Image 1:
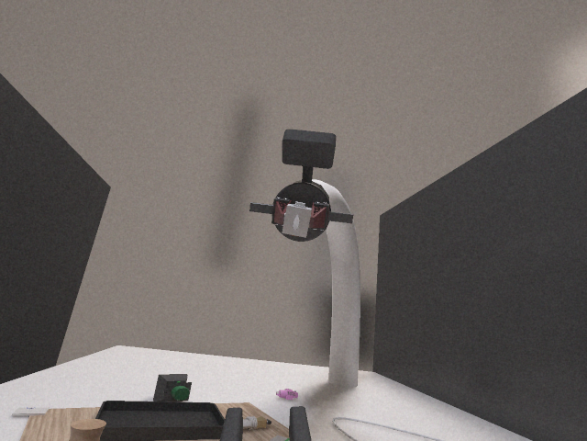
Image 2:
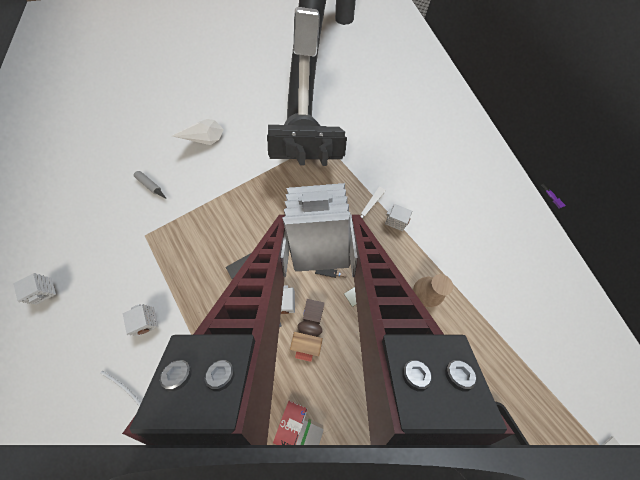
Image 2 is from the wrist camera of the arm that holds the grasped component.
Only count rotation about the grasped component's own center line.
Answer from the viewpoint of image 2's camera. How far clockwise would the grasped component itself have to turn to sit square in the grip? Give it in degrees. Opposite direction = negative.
4.4
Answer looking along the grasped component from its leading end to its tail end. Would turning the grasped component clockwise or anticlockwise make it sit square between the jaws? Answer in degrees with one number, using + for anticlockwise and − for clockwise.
4.4
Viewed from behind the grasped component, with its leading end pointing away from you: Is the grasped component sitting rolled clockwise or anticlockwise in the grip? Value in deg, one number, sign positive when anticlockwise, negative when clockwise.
4.4
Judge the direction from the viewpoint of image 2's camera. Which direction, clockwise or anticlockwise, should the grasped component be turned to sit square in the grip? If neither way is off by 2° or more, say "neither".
clockwise
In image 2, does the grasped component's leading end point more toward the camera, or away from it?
away
